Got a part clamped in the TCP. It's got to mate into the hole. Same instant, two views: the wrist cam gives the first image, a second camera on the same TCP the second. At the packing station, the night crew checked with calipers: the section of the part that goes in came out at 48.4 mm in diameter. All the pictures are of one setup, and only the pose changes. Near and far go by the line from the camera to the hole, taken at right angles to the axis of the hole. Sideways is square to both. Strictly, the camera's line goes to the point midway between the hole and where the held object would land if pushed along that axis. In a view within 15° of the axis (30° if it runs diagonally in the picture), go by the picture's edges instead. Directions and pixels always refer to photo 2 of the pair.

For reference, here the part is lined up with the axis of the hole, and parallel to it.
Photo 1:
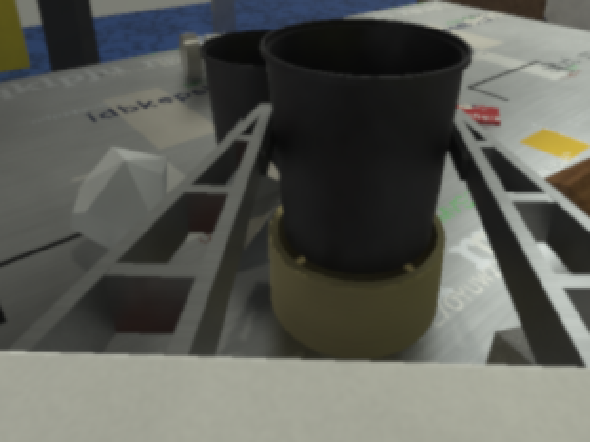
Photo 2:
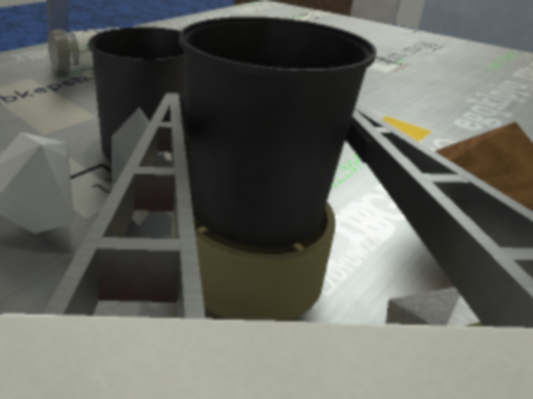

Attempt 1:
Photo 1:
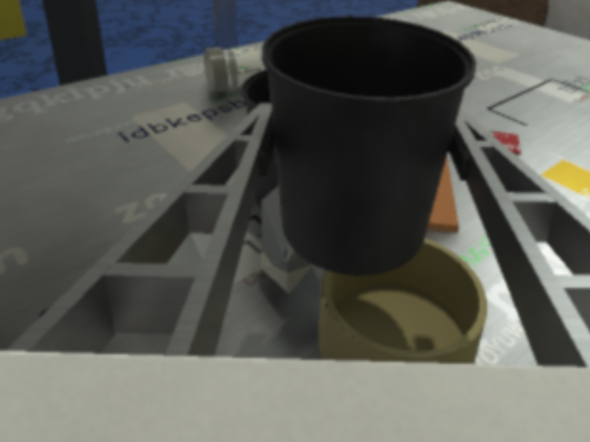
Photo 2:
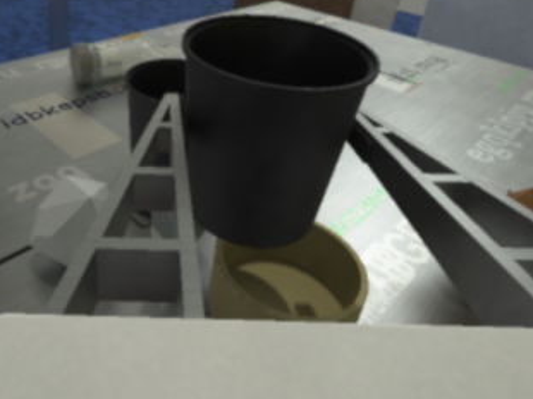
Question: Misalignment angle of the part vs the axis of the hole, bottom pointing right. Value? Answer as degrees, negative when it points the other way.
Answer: -1
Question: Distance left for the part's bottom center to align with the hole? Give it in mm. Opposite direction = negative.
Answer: -19.4

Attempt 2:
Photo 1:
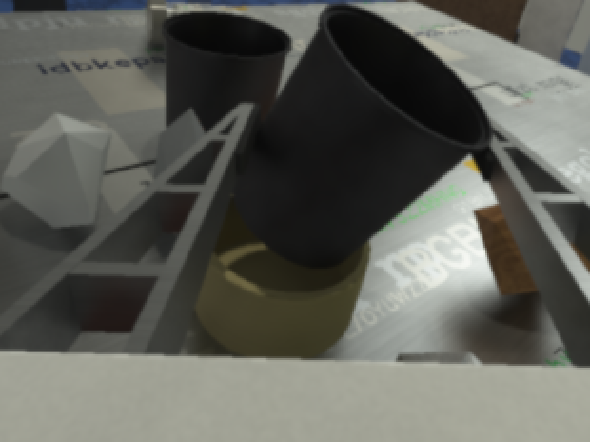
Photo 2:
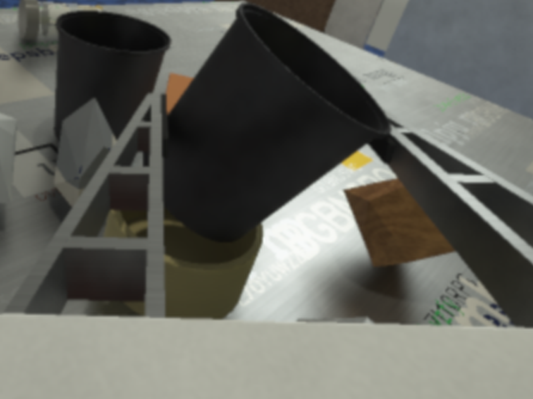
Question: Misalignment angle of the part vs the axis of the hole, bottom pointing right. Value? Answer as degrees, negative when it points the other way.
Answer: -23
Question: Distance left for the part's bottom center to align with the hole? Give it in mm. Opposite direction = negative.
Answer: 0.5
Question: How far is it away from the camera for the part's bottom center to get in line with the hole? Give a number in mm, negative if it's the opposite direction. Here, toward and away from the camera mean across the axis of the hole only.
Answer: -3.2
